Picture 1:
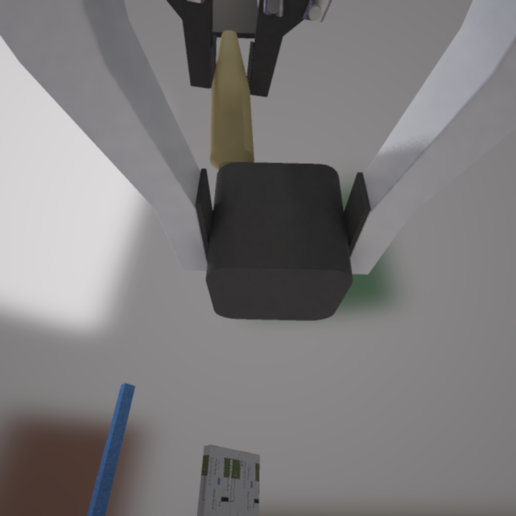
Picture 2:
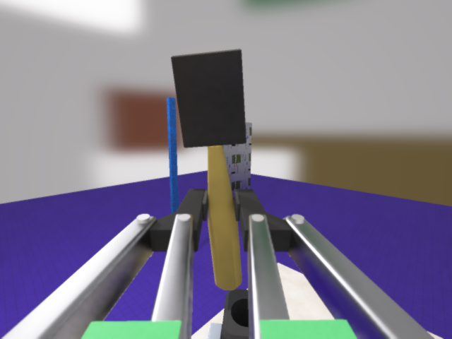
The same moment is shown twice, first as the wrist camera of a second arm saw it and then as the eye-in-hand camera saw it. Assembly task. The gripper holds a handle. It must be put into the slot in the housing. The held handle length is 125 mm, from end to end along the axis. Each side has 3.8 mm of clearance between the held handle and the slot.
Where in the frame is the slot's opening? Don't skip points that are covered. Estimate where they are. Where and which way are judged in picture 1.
(269, 195)

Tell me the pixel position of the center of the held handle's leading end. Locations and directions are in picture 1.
(232, 168)

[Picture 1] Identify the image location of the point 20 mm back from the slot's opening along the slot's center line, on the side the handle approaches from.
(269, 151)

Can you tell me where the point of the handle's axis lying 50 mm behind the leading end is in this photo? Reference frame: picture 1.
(230, 81)

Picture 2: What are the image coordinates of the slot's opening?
(250, 312)

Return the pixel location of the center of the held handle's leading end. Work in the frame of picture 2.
(229, 285)

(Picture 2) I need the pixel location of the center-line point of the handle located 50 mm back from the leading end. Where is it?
(221, 211)

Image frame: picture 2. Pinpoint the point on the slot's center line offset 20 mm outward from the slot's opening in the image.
(251, 285)

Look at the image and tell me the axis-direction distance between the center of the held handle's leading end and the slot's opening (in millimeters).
15.0 mm

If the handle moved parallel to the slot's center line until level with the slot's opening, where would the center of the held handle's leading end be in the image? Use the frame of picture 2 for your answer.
(229, 305)

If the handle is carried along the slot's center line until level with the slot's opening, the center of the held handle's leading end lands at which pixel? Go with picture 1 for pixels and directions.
(229, 201)

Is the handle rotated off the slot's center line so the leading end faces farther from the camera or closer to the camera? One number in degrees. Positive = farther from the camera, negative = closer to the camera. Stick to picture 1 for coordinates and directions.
1

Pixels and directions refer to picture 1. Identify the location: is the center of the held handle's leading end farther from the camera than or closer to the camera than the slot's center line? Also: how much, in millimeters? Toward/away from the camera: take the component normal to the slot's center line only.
farther, 3.9 mm

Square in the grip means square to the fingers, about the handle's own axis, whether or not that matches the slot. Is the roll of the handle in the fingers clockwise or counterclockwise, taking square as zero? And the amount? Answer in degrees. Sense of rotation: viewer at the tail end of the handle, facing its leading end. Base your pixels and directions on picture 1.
clockwise, 4 degrees

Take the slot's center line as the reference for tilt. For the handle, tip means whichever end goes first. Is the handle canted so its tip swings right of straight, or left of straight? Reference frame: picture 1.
Right

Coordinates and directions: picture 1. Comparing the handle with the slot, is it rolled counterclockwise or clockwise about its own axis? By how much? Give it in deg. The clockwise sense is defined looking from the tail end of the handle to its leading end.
counterclockwise, 2 degrees

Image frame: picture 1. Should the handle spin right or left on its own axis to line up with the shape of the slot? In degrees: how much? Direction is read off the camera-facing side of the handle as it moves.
left, 2 degrees

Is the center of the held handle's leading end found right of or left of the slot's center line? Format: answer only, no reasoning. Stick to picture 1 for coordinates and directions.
left
